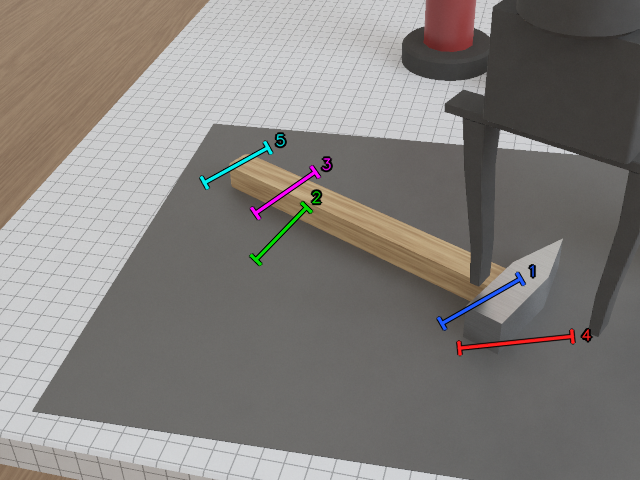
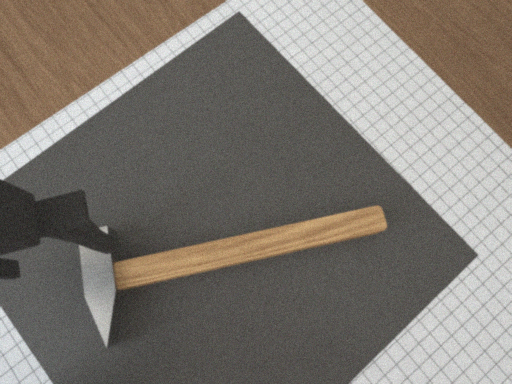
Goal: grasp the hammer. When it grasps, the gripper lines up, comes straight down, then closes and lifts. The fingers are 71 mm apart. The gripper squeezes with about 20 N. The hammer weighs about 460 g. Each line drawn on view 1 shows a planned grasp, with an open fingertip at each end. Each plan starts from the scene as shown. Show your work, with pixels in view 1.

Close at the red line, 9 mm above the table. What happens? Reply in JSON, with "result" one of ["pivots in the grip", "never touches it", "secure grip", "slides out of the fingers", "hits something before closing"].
Open fingertips: (459, 348) and (572, 336)
Way in: clear.
The fingers overlap it by 17 mm from their tips.
They meet a corner or a slope.
That's too steep for friction to hold.
Answer: {"result": "slides out of the fingers"}

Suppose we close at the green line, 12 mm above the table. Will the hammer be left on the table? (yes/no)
Open fingertips: (255, 259) and (306, 207)
Way in: a finger hits the hammer at (302, 193).
Answer: yes
